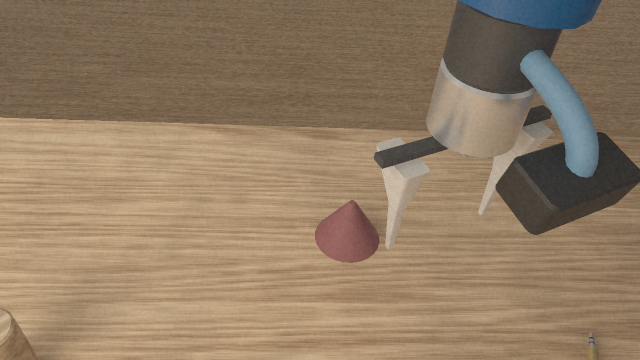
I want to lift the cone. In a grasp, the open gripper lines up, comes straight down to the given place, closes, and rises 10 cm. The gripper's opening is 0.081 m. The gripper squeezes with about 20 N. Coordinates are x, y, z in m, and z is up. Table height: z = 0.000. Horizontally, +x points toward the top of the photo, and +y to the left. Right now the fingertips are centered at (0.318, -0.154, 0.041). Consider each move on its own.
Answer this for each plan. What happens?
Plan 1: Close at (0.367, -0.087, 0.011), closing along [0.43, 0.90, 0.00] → A finger catches its edge, and pushes it aside.
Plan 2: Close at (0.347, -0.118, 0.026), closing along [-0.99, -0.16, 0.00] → The fingers miss it, and close on air.
